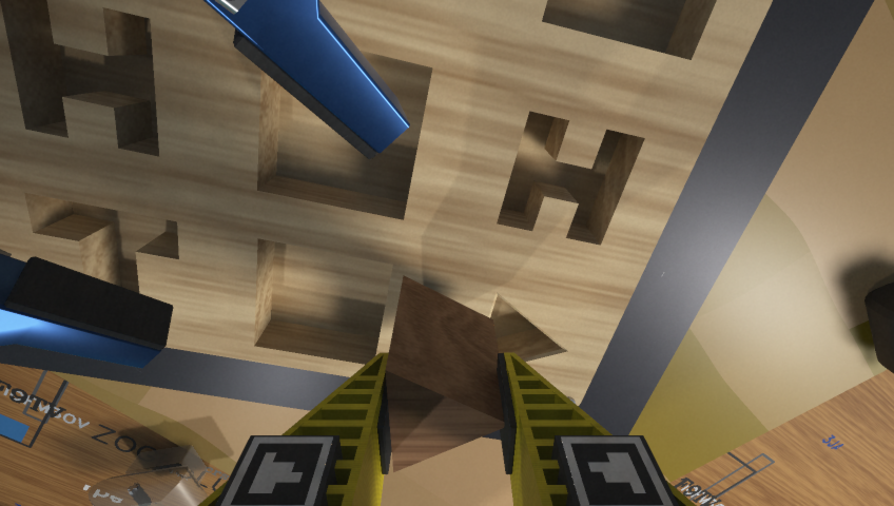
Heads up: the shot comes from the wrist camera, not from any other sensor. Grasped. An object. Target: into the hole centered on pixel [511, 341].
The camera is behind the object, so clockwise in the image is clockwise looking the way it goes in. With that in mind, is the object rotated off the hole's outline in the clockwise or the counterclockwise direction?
It's rotated off in the counterclockwise direction.

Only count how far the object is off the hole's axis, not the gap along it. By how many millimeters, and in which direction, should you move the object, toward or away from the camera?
20 mm away from the camera

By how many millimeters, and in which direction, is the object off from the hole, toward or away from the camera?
20 mm toward the camera

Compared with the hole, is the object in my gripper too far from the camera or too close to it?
It's too close to the camera.

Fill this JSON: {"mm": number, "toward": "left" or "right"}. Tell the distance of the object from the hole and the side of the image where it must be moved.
{"mm": 26, "toward": "right"}
